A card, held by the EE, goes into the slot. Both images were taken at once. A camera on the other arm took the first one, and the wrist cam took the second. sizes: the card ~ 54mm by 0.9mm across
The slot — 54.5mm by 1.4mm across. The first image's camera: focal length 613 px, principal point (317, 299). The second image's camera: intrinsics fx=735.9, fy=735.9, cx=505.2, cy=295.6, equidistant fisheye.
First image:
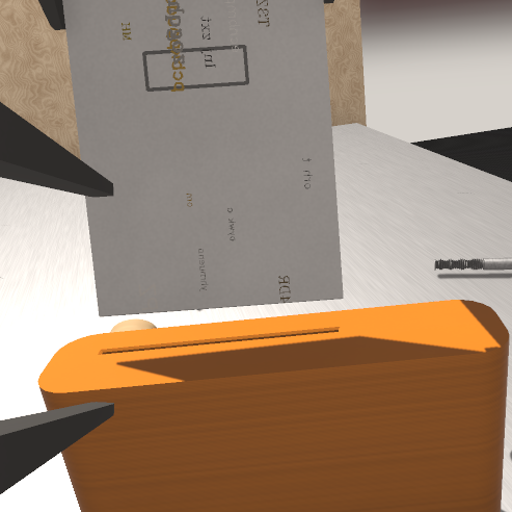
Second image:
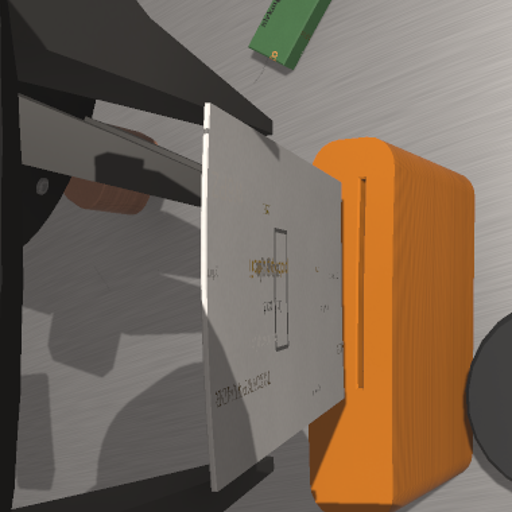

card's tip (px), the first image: (222, 307)
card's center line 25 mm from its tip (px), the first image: (211, 193)
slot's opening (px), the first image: (219, 340)
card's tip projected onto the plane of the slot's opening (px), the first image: (227, 341)
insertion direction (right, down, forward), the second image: [0.31, 0.01, 0.95]
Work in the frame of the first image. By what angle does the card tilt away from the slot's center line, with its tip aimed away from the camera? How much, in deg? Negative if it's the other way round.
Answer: -18
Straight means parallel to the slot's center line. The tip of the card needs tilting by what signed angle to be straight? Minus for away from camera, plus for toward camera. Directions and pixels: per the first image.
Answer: -18°
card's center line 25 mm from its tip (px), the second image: (314, 291)
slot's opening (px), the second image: (359, 283)
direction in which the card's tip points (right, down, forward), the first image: [0.07, 0.99, 0.12]
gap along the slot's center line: 8.6 mm
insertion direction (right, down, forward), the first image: [0.09, 0.90, 0.42]
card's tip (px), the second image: (340, 290)
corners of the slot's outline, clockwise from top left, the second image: (359, 182), (364, 182), (361, 384), (357, 384)
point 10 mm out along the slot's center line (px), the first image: (212, 301)
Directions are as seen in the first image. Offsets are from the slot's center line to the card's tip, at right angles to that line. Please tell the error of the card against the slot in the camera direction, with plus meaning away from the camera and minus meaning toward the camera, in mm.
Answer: -1.2 mm
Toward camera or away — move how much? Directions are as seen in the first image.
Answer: 1.2 mm away from the camera.
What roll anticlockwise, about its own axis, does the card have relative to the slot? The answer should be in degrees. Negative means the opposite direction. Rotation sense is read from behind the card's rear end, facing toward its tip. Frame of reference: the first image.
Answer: 1
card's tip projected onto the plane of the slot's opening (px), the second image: (356, 290)
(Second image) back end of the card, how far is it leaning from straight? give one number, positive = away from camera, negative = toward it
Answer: -18°
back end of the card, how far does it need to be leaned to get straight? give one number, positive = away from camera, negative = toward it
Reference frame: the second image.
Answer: +18°
